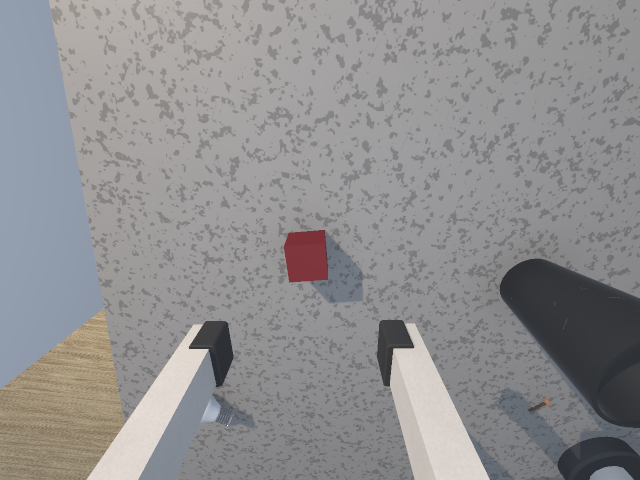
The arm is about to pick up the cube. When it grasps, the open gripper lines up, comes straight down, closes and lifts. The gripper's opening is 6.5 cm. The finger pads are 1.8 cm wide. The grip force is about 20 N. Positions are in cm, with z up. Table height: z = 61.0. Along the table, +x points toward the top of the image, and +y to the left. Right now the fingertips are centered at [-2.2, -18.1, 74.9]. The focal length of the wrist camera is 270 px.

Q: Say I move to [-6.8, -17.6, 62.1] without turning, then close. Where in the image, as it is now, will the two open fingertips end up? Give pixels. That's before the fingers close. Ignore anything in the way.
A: [274, 283] and [343, 283]

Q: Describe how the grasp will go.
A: The fingers miss it, and close on air.

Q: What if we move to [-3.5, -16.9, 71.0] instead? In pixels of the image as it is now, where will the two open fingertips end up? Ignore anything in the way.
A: [235, 312] and [344, 311]

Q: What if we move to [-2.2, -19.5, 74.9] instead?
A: [262, 340] and [409, 339]
